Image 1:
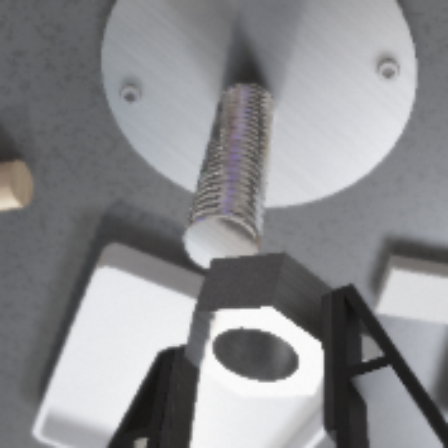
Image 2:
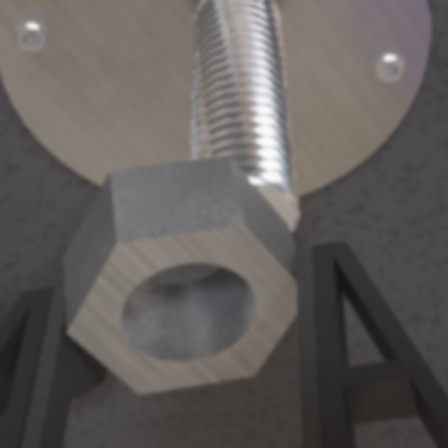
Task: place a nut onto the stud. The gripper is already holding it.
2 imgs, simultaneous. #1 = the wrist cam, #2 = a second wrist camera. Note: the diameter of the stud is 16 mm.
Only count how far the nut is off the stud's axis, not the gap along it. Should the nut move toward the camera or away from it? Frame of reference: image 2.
away
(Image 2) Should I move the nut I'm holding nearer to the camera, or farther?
I should move it farther.
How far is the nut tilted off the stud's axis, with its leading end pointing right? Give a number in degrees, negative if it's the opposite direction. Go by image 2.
-8
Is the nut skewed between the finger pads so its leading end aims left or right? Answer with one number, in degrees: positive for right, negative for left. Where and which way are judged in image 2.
-10
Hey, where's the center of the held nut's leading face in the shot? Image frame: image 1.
(269, 300)
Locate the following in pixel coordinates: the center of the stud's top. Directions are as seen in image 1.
(221, 245)
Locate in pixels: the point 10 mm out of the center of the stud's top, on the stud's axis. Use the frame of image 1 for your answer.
(215, 279)
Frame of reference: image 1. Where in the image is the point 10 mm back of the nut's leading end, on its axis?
(259, 340)
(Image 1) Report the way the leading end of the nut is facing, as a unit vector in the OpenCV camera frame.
[0.17, -0.63, 0.76]
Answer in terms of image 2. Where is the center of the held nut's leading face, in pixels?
(177, 238)
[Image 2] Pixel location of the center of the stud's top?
(244, 220)
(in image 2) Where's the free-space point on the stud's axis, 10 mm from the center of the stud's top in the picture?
(245, 271)
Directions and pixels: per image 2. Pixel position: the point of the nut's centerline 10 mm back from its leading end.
(186, 292)
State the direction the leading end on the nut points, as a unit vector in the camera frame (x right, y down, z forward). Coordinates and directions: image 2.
[-0.16, -0.53, 0.83]
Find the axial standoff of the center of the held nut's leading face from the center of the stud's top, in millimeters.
10.6 mm
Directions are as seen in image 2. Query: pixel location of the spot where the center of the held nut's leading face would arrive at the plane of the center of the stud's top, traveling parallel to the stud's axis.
(179, 184)
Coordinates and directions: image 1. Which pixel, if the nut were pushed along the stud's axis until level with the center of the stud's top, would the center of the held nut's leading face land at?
(273, 264)
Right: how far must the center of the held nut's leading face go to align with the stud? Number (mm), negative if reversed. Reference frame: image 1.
-11.0
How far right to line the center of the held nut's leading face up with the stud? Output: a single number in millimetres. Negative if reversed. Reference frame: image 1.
-11.0
